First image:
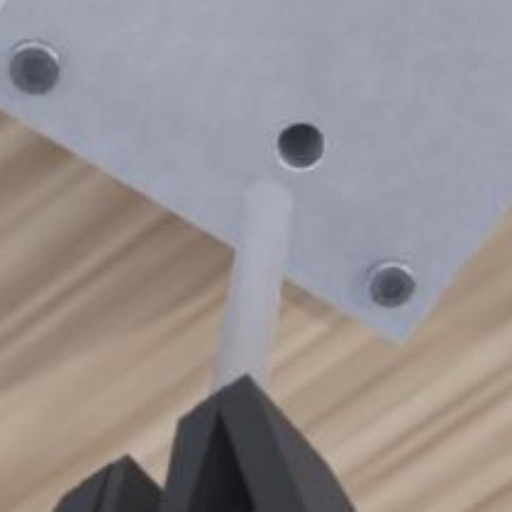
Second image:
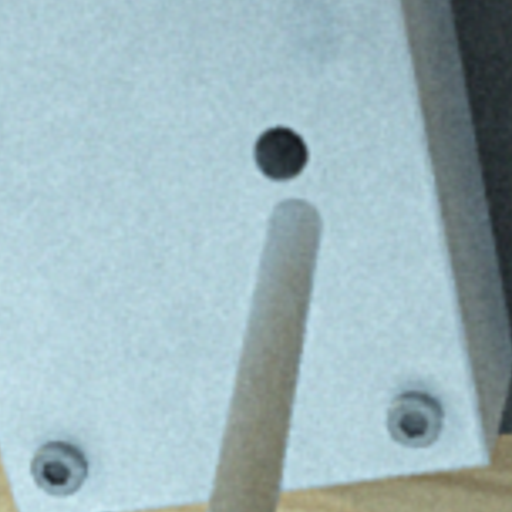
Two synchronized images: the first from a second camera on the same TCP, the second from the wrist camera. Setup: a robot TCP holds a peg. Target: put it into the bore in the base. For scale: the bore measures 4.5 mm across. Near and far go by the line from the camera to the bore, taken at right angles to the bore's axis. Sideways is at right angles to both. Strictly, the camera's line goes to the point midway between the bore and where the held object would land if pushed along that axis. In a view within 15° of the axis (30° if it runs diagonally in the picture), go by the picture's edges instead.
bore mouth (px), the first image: (300, 146)
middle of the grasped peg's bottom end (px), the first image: (268, 203)
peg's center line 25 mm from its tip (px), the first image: (246, 336)
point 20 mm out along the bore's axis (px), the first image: (319, 239)
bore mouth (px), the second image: (280, 154)
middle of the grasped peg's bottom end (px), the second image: (295, 223)
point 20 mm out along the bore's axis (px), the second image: (232, 228)
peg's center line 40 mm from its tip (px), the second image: (248, 473)
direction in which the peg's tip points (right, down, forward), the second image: [0.02, -0.58, 0.81]
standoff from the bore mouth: 11.2 mm
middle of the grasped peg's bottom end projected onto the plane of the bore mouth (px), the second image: (318, 182)
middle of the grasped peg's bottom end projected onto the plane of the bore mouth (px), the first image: (260, 153)
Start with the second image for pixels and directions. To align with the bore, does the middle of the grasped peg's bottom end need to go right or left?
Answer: left
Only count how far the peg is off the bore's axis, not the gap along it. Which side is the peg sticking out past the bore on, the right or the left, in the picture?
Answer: right
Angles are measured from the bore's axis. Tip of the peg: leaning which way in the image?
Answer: Left
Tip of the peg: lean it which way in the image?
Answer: Right
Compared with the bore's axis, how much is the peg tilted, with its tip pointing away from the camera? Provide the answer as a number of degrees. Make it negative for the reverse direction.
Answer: -2
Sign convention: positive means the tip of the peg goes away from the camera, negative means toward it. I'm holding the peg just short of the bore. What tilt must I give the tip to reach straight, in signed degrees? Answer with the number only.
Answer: 2
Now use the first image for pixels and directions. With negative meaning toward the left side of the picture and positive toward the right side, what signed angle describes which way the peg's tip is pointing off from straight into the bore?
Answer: +8°
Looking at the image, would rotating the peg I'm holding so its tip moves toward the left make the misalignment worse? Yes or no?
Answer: No
